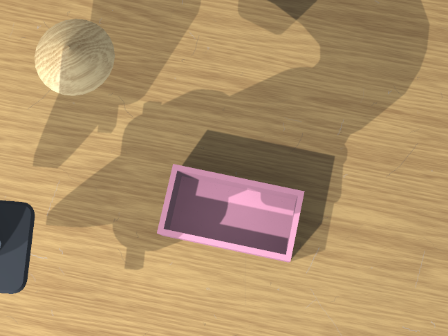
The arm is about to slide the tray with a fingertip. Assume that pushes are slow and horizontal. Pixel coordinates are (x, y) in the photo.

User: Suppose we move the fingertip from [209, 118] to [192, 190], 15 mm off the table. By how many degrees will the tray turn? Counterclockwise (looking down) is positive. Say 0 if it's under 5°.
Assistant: 21
